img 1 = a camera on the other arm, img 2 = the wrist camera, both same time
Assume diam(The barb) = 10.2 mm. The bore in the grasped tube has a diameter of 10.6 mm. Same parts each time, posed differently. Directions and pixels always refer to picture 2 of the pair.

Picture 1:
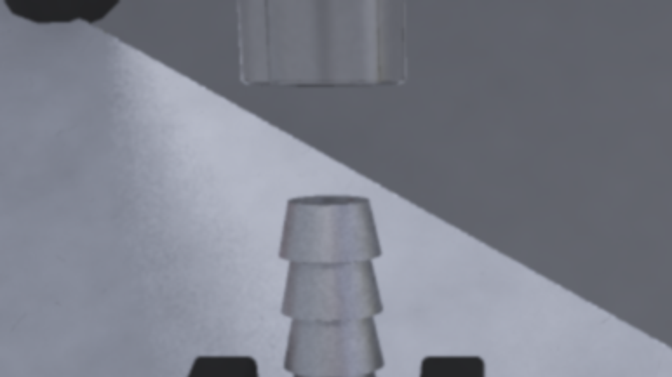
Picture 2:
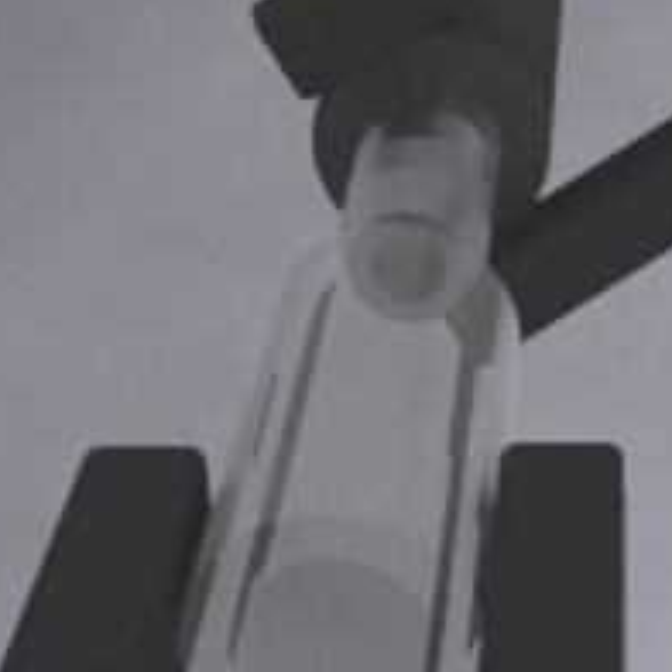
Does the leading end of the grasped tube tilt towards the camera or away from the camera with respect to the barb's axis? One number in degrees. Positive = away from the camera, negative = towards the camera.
0.0
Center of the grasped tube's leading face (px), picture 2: (394, 337)
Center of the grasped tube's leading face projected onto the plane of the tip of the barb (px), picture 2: (407, 267)

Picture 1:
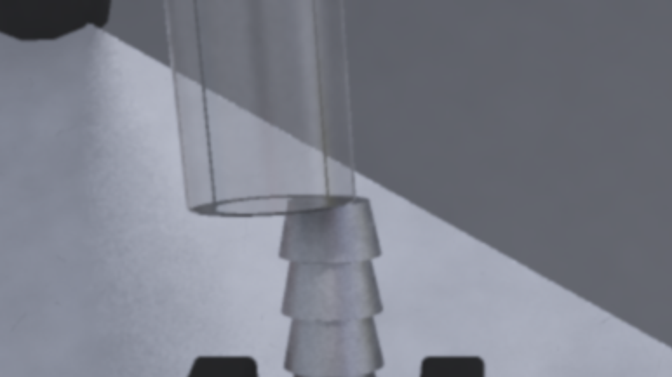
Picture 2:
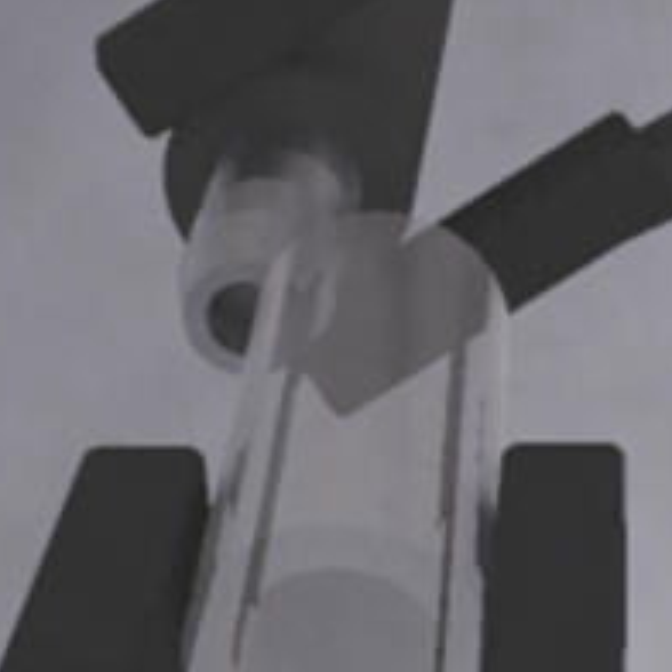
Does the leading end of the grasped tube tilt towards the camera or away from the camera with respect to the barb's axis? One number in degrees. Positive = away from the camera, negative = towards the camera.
-1.5
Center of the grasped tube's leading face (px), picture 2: (382, 325)
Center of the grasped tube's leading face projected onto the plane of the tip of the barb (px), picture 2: (383, 322)

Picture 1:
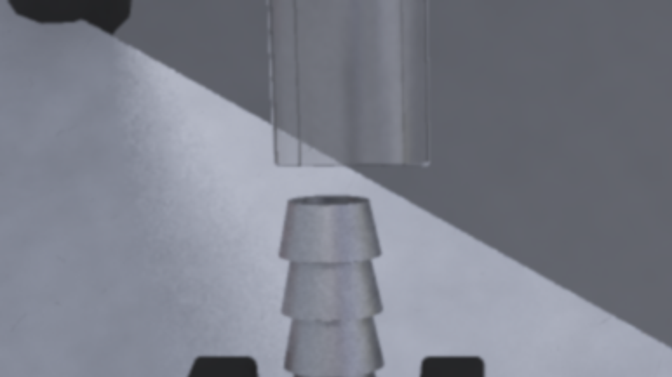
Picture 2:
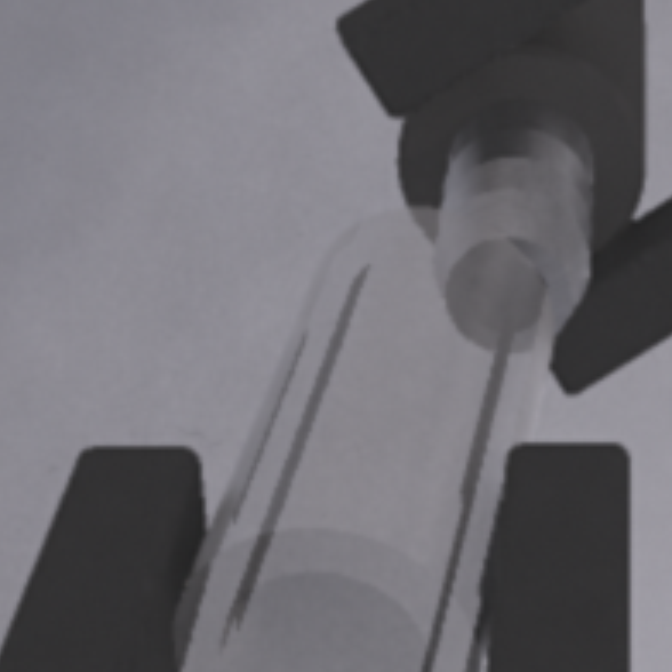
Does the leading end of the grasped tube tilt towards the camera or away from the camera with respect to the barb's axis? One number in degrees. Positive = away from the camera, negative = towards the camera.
-3.3
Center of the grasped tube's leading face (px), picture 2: (429, 321)
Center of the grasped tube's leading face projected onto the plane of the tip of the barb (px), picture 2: (432, 302)

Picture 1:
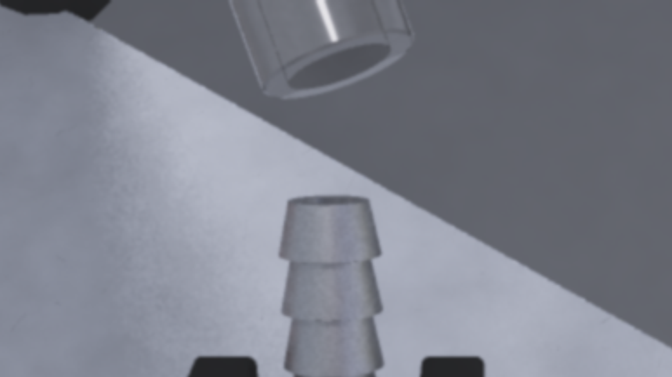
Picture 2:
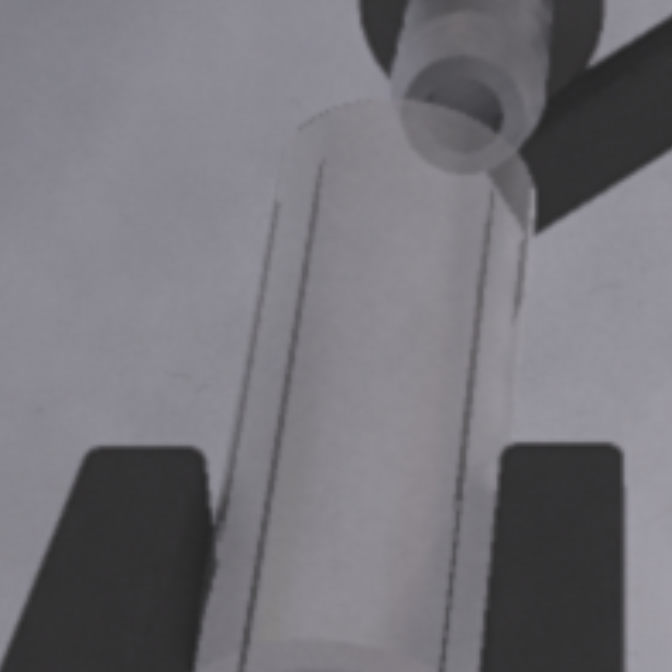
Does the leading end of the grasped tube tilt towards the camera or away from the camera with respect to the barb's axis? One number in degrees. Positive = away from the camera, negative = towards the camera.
-24.9
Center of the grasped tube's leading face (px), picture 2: (405, 190)
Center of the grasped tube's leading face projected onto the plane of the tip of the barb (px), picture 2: (420, 118)

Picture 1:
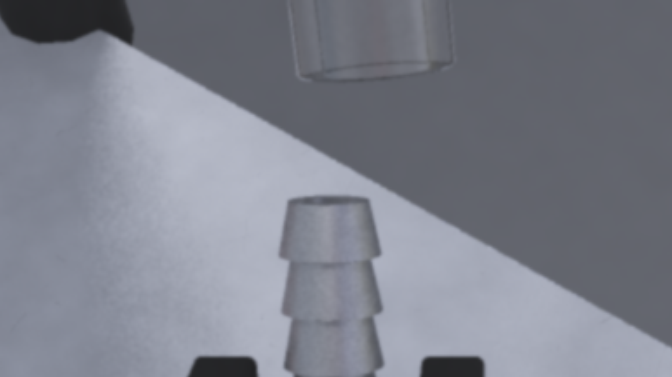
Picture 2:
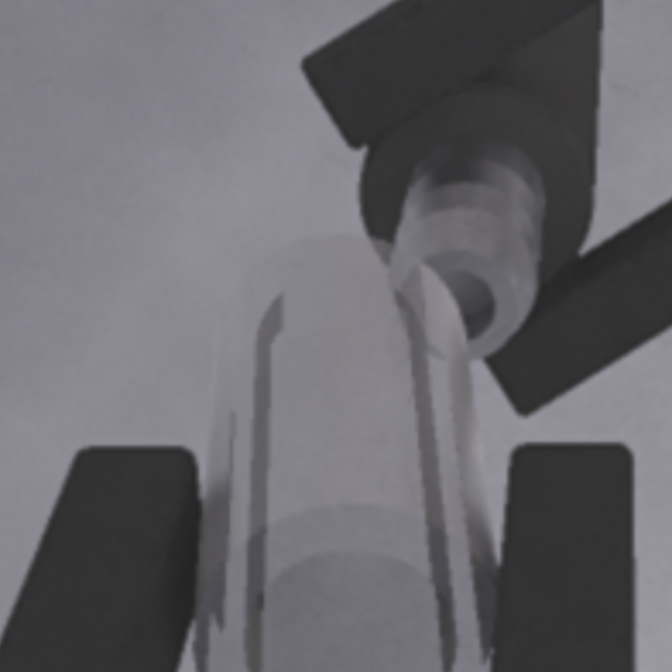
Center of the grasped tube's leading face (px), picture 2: (341, 350)
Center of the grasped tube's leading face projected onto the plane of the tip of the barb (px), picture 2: (359, 283)
